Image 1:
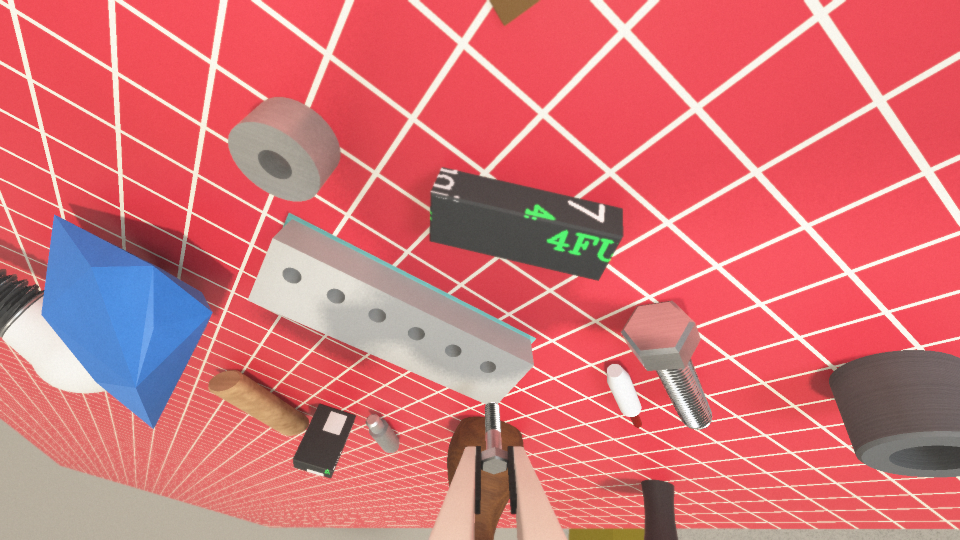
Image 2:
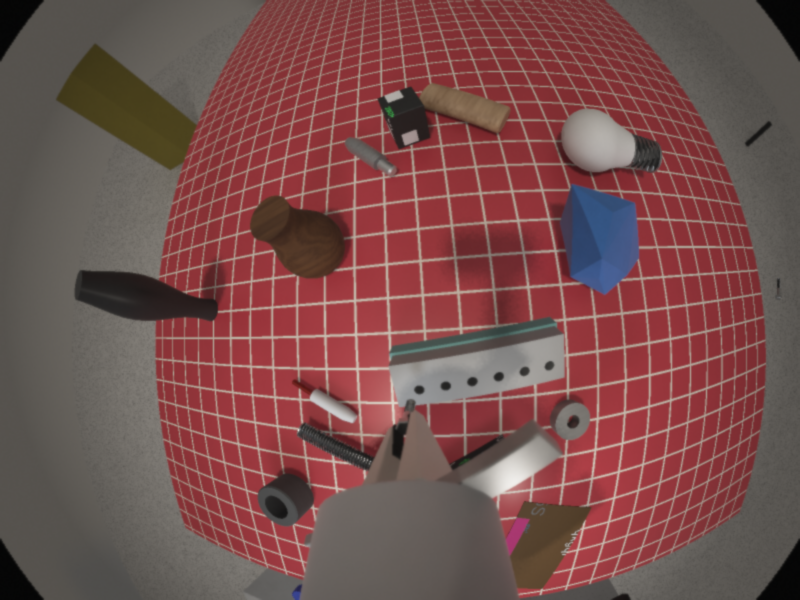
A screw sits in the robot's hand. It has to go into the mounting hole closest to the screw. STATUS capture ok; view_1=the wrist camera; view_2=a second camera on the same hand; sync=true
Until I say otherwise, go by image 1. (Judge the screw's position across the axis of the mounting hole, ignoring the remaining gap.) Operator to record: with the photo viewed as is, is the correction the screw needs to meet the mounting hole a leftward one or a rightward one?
Leftward
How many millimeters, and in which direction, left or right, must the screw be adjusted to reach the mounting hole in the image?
1.2 mm, left
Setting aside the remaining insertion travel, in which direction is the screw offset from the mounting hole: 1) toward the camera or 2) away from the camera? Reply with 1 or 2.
2
